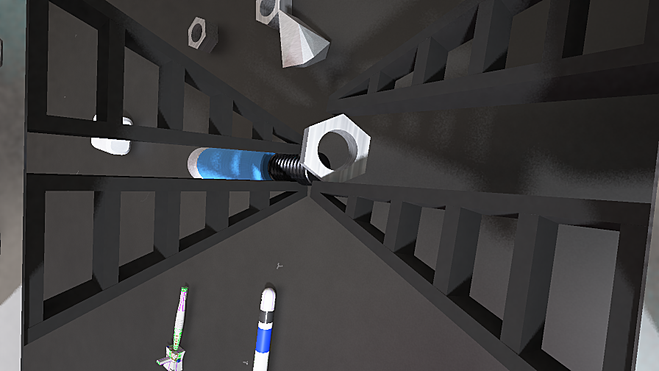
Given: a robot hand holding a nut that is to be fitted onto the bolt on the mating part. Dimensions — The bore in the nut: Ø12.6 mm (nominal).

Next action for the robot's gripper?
Swing the nut's tail end 30° to the far side, pivoting on its leading end. Move the nut 6.2 mm toward the bottom of the picture. Then slide it straight on.
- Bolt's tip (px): [318, 169]
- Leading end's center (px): [330, 150]
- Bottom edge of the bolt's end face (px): [318, 186]
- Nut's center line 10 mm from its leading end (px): [337, 150]
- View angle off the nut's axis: 13°
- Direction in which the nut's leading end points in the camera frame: [-0.21, -0.08, 0.97]
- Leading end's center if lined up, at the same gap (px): [329, 169]
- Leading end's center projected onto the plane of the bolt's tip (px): [320, 151]
